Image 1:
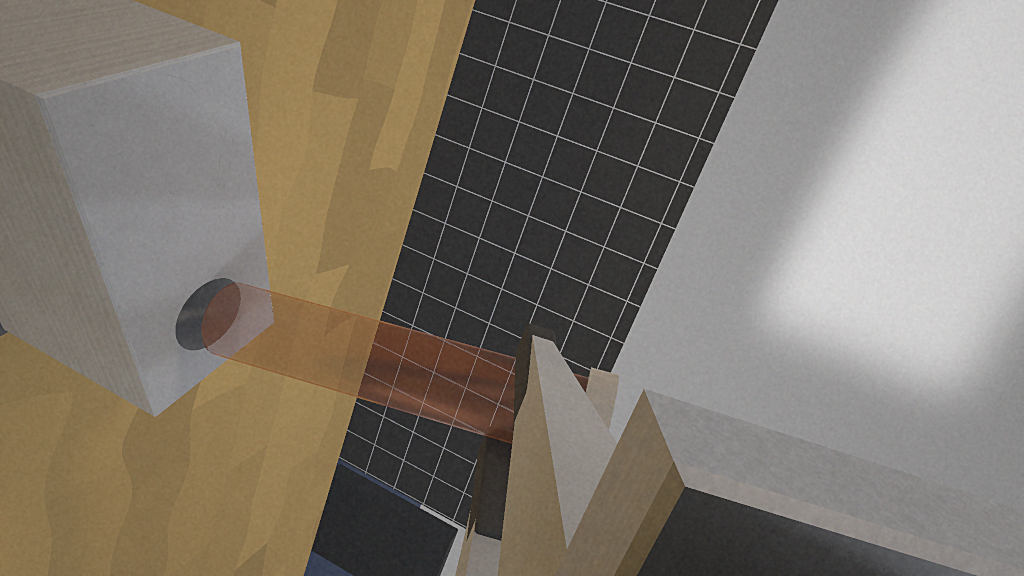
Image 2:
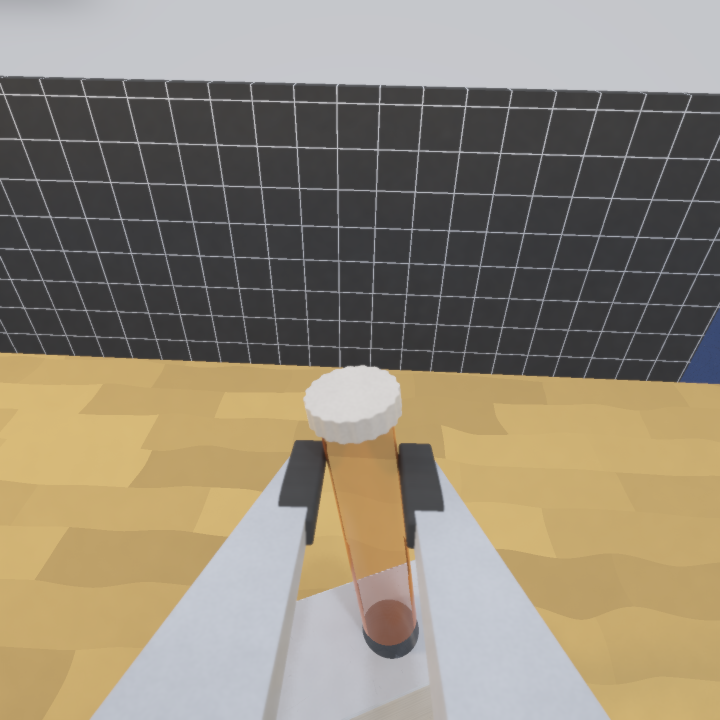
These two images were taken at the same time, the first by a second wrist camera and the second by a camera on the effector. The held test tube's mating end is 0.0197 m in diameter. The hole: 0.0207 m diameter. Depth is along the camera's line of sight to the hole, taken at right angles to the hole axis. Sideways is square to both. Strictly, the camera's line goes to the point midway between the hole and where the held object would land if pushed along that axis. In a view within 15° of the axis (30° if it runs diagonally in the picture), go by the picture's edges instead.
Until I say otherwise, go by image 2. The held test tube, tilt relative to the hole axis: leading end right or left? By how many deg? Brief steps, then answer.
Leading end at (389, 618)
50 mm back along its center line: (373, 526)
If it were straight, that would be at (398, 539)
The difference has a component of 26.0 px left
At about 3.32 px/mm, that's 26.0 / 3.32 = 7.8 mm
Its back end leans asin(7.8 / 50) = 9° that way, so its leading end points right
So: right, 9°

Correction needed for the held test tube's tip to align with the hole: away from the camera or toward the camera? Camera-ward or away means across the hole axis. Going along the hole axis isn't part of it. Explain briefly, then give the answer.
Image 2: leading end at (389, 618), hole at (390, 627)
Image 1: leading end at (226, 318), hole at (210, 314)
Let g be the gap along the axis, d the offset away from image 2's camera, and s the offset to the right in image 2
s ≈ -0.7 mm
In image 2 it looks 2.7 mm out along the axis: 0.41 g + 0.91 d = 2.7
In image 1 it looks 3.8 mm out along the axis: 0.81 g + 0.52 d + 0.27 s = 3.8
Solving: g = 4.2 mm, d = 1.1 mm
So: toward

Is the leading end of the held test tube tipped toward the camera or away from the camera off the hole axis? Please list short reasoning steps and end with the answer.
If it were straight, the held test tube would be seen about 25° from end-on
It's seen about 30° from end-on
Its back end leans 30 - 25 = 5° away from the camera, so its leading end points toward the camera
So: toward

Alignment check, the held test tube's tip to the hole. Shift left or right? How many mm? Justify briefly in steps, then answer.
Leading end at (389, 618), hole at (390, 627)
Gap along the axis ≈ 4.3 mm
Pushed straight in, it lands at (388, 624)
Its miss has a component of 2.1 px left
Scale that way ≈ 2.76 px/mm
Offset = 2.1 / 2.76 = 0.8 mm
So: right, 0.8 mm
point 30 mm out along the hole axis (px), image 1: (304, 363)
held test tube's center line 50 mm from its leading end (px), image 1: (404, 368)
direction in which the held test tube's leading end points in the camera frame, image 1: [-0.96, -0.24, 0.16]
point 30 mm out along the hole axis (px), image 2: (395, 585)
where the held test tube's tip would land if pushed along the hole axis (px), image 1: (213, 311)

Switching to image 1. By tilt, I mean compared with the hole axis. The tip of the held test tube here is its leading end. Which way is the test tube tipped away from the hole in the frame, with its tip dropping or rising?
dropping

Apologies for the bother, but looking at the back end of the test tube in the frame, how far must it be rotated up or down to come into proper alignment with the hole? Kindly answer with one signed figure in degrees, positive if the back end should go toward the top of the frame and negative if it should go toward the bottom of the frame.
-10°

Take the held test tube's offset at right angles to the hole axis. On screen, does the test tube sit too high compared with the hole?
Yes

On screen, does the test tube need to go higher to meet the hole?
No
